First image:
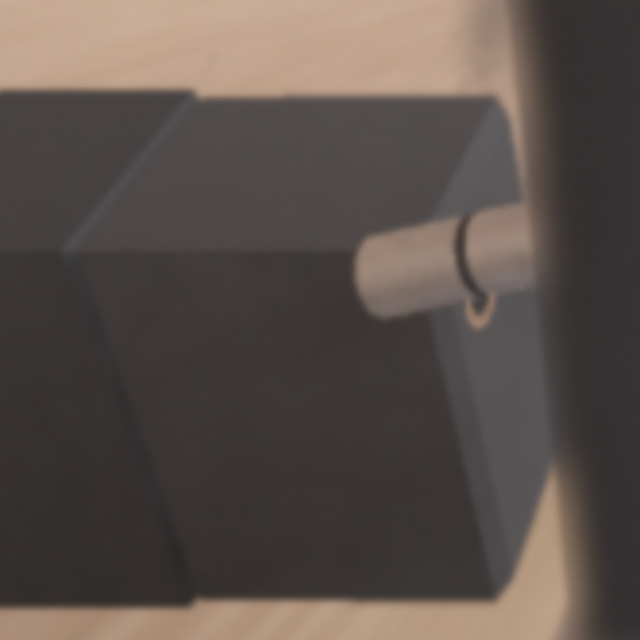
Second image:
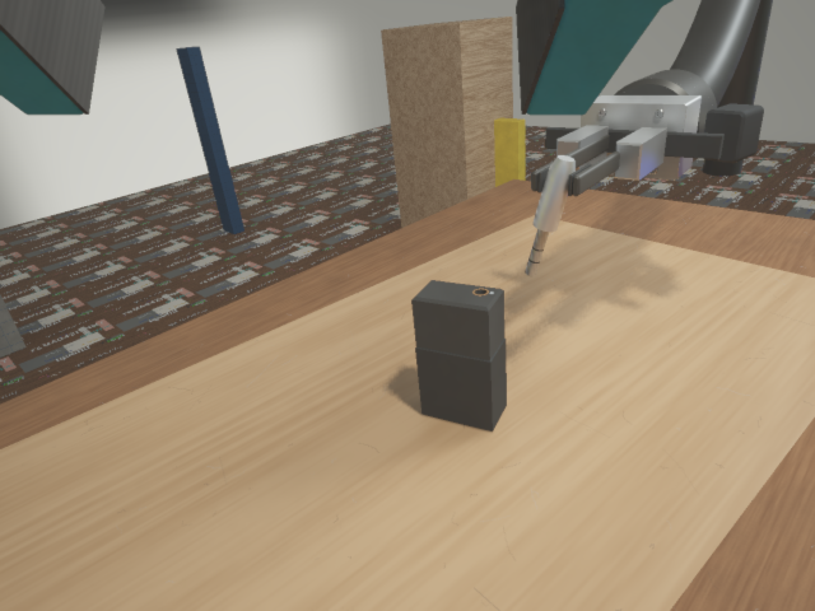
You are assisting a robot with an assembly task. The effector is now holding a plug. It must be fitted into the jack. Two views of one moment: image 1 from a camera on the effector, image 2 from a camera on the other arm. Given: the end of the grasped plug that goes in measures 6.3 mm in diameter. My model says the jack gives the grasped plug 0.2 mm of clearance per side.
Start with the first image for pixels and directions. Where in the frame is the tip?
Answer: [369, 279]
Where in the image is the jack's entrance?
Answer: [480, 281]
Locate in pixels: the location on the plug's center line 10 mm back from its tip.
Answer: [487, 253]
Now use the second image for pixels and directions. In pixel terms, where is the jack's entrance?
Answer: [480, 292]
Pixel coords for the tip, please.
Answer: [529, 274]
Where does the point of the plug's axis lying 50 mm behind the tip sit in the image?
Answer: [555, 190]
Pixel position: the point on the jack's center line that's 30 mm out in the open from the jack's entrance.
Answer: [478, 240]
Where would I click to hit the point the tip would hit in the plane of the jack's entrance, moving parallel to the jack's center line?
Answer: [529, 277]
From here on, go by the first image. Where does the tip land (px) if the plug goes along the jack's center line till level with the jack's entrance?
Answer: [343, 279]
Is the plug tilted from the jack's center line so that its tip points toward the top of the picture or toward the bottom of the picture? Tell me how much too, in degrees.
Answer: Down, 11°
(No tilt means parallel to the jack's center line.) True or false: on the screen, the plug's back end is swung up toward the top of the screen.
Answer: True
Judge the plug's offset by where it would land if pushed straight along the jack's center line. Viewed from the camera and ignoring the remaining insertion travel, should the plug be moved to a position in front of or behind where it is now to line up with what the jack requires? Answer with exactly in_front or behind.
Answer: behind
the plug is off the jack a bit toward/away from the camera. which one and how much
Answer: toward, 31 mm
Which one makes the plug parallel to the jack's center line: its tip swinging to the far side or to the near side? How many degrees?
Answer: Near side, 10°
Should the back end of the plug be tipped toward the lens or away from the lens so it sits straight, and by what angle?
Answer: Away from the lens, 10°
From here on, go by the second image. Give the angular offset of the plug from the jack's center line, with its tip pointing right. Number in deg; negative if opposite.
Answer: -14
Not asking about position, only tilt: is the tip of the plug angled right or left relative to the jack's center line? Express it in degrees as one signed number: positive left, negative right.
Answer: 14
